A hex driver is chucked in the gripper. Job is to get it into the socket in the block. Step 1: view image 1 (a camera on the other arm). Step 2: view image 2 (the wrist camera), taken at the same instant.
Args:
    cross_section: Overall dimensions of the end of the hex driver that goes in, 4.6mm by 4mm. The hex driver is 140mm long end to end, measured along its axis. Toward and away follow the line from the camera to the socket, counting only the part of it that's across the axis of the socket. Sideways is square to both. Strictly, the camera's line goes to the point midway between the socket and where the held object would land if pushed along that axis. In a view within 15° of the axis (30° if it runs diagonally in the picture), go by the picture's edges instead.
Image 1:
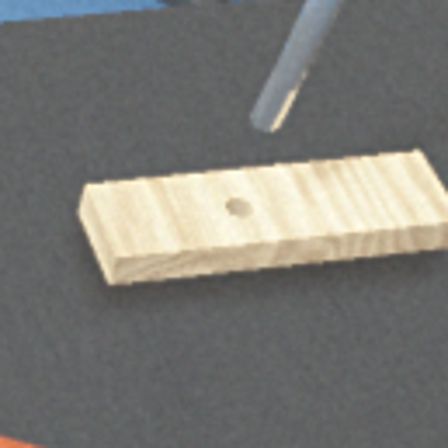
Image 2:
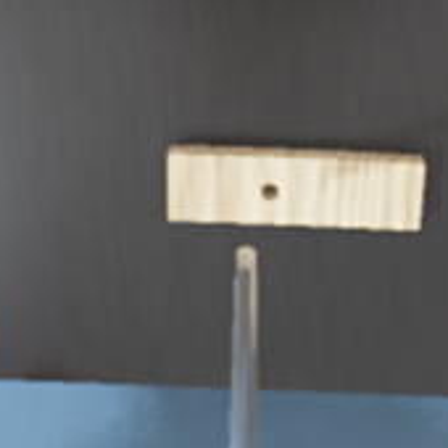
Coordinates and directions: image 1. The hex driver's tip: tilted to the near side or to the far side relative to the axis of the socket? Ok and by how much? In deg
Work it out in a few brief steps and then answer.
If it were straight, the hex driver would be seen about 50° from end-on
It's seen about 45° from end-on
Its tail end leans 50 - 45 = 5° to the near side, so its tip points to the far side
=> Far side, 5 degrees

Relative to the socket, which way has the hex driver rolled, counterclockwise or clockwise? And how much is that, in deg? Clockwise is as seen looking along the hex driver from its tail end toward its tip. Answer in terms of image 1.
Hard to tell from this view: somewhere between 30 degrees clockwise and 4 degrees counterclockwise. A closer look or another angle would help.

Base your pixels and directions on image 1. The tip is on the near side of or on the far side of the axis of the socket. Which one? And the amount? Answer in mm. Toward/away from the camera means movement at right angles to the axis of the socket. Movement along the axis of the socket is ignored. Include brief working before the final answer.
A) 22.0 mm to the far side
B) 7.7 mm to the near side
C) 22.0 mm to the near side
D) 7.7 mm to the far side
Image 1: tip at (264, 122), socket at (239, 207)
Image 2: tip at (246, 254), socket at (270, 192)
Let g be the gap along the axis, d the offset away from image 1's camera, and s the offset to the right in image 1
s ≈ -1.0 mm
In image 1 it looks 13.8 mm out along the axis: 0.74 g + 0.68 d = 13.8
In image 2 it looks 14.0 mm out along the axis: 0.34 g - 0.75 d + 0.56 s = 14.0
Solving: g = 25.8 mm, d = -7.7 mm
=> B

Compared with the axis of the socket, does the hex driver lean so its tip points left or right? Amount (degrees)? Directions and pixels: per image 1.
Left, 5 degrees
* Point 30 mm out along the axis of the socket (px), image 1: (288, 75)
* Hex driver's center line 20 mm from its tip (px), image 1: (308, 35)
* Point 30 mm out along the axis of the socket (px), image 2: (270, 239)
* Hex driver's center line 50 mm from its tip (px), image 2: (244, 390)
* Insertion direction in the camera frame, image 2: [0.07, -0.53, 0.85]
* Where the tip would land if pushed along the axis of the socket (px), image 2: (248, 212)
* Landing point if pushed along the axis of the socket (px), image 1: (223, 234)

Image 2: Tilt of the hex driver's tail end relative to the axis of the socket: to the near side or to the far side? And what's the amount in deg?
Far side, 7 degrees

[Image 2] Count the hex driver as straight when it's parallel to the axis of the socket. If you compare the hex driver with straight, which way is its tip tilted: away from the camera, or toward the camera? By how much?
Toward the camera, 7 degrees

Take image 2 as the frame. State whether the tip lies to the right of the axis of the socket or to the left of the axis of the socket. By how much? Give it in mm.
Left, 5.2 mm

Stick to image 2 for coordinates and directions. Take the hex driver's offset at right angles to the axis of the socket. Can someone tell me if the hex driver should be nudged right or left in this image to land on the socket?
It should be nudged right.
